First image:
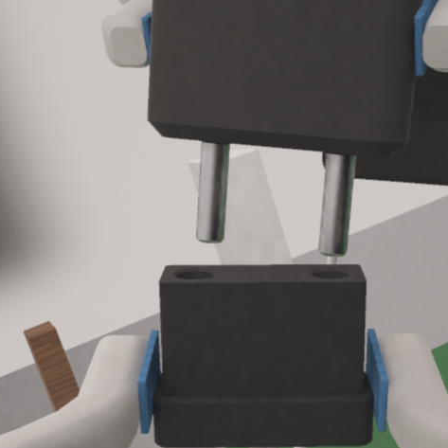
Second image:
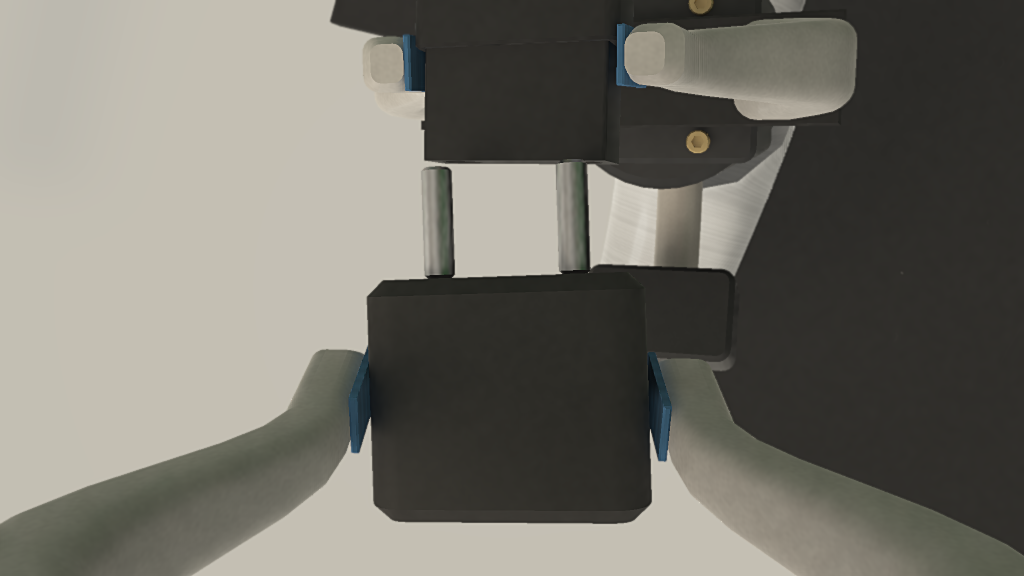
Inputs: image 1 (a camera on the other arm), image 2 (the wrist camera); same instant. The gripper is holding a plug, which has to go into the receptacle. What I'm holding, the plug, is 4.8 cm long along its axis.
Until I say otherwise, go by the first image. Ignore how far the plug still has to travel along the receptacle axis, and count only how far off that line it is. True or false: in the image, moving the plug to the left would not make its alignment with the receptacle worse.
True

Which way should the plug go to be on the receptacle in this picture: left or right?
left

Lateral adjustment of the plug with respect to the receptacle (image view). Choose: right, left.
Left

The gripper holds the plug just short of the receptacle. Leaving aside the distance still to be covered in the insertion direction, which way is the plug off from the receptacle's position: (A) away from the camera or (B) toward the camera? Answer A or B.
A

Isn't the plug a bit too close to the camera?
No

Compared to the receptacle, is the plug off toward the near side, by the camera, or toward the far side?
Toward the far side, 10.9 mm.

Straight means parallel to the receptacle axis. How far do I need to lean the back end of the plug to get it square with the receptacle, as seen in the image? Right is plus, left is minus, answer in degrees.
-4°

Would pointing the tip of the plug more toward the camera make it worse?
Yes

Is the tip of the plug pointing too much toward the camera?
Yes
